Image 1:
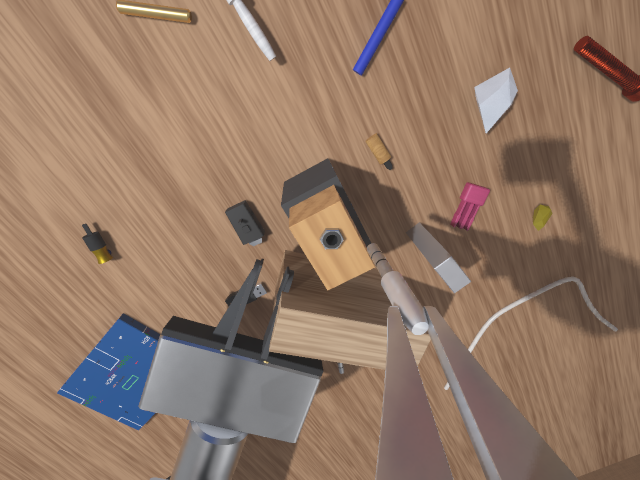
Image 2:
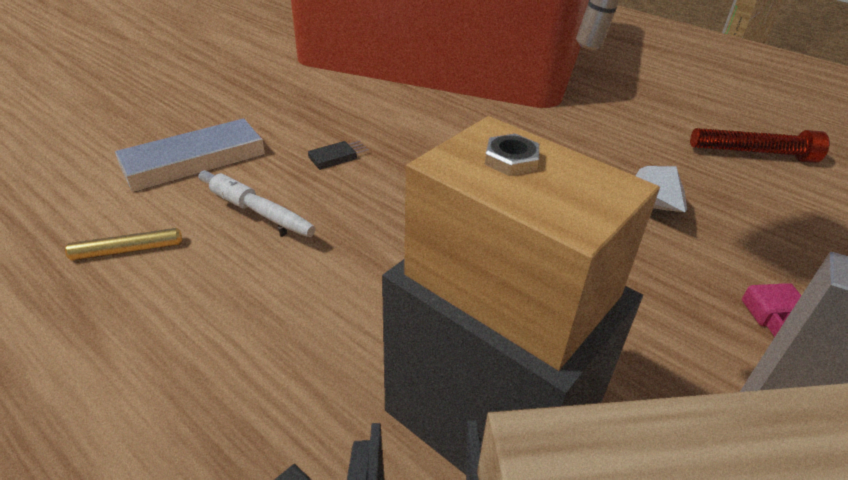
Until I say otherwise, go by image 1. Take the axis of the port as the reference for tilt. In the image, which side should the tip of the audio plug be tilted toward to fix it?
Right
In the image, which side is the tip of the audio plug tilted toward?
Left
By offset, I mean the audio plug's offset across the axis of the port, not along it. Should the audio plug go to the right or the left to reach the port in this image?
The left
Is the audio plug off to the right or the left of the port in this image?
The right
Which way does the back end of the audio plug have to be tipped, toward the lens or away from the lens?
Toward the lens
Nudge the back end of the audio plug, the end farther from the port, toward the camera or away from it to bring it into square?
Toward the camera
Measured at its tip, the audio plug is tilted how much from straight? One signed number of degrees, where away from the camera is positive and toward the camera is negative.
-6.7°
